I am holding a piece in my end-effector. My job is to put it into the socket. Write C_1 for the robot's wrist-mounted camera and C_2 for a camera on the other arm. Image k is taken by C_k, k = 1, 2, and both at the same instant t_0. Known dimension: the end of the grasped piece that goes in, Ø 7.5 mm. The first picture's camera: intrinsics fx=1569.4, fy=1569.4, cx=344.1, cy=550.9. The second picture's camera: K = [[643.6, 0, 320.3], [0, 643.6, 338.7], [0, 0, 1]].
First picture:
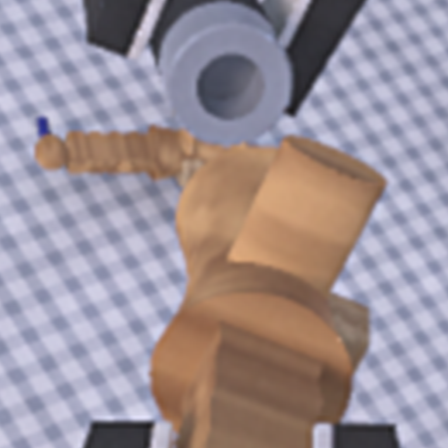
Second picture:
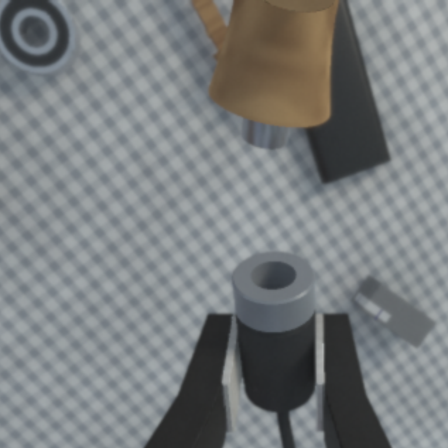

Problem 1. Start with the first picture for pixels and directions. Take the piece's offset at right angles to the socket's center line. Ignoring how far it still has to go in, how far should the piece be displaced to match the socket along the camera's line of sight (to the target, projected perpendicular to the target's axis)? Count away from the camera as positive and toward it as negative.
-1.8 mm
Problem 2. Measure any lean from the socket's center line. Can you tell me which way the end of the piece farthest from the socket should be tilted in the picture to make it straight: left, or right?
Right
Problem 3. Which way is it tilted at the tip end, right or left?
right
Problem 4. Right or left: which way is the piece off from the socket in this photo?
It's off to the left.
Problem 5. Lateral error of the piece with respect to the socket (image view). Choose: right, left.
Left
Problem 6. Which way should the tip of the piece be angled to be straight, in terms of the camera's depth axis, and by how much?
Toward the camera, 5°
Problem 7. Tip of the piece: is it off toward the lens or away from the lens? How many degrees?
Away from the lens, 5°
